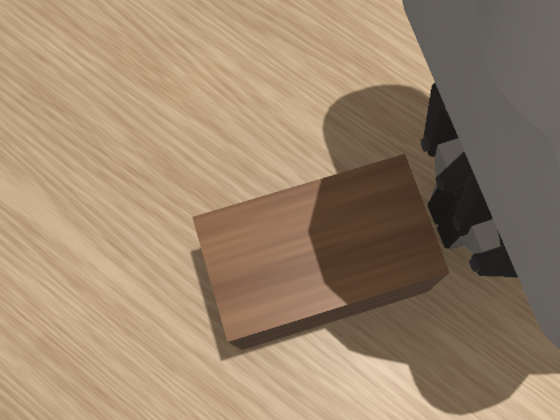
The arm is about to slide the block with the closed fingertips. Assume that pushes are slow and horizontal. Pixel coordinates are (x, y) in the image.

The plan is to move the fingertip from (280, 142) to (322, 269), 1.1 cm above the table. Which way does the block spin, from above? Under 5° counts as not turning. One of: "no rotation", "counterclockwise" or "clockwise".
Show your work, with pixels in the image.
In the image, it goes mostly down.
The center of mass is at (319, 257).
The push's line passes through the center of mass.
Pushing down, through the center of mass, slides it with almost no turn.
Answer: no rotation
